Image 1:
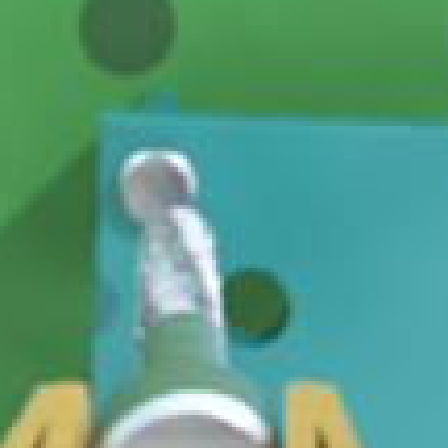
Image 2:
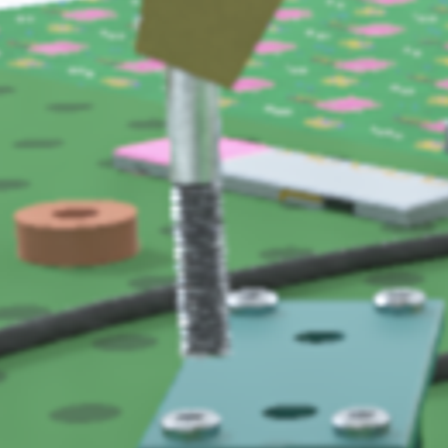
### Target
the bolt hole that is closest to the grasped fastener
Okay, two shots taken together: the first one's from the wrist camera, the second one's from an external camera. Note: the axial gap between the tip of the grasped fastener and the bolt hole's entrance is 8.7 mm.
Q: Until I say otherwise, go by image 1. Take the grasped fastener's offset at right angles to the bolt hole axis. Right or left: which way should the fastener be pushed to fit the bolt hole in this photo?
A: It should be pushed to the right.
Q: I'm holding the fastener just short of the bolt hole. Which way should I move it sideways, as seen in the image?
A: Right.
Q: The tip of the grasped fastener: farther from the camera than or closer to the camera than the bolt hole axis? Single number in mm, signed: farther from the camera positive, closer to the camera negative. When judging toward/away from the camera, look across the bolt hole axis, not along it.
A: -7.5
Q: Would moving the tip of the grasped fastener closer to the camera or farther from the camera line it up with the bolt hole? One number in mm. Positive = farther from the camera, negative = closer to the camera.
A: 7.5
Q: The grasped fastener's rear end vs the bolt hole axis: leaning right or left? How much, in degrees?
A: 6° right
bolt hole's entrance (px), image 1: (251, 307)
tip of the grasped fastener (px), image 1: (176, 244)
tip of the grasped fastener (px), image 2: (206, 355)
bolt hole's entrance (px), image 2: (290, 412)
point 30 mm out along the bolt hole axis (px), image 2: (275, 162)
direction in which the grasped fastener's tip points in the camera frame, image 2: [0.00, 0.97, 0.23]
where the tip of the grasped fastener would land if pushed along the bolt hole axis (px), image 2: (211, 427)
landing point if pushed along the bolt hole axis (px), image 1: (185, 207)
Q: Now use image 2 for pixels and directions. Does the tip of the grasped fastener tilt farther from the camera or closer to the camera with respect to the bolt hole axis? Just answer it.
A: closer
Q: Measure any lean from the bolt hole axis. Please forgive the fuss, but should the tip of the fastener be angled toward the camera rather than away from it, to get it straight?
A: No
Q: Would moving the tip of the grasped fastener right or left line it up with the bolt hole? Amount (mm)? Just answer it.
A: 9.1 mm right
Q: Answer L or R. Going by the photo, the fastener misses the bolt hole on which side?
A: L
